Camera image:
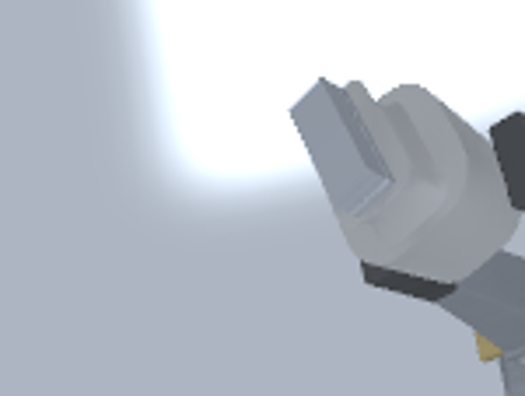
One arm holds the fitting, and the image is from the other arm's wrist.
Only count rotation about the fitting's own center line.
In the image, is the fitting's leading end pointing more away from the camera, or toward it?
toward

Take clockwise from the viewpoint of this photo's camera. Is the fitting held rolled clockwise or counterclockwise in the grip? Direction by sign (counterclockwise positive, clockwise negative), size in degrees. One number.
14
